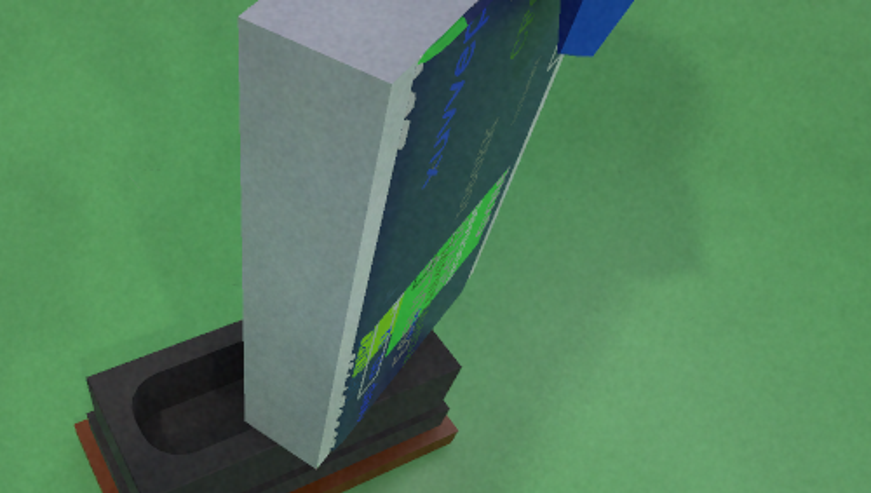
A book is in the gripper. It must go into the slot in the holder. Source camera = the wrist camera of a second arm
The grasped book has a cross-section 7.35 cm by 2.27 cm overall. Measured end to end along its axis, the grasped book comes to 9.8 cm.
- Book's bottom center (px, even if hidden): (366, 341)
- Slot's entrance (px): (276, 371)
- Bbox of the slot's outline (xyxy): [133, 299, 411, 454]
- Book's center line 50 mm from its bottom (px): (404, 189)
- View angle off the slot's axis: 35°
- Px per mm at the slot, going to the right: 4.0
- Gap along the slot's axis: 4.0 mm
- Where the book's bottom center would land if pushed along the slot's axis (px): (362, 350)
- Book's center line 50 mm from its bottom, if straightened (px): (419, 184)

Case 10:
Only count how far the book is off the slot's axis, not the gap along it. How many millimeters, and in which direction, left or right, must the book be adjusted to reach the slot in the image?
19.9 mm, left

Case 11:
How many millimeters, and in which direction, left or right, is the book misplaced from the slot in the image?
19.9 mm, right

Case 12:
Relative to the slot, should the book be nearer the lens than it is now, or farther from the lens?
Nearer

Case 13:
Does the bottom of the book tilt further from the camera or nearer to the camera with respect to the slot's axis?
Further

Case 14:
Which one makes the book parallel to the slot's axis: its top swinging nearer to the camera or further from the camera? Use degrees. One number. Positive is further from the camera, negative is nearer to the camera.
2

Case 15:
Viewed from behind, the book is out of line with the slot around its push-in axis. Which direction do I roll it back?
Clockwise

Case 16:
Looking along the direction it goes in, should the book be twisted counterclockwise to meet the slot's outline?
No.
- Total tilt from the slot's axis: 4°
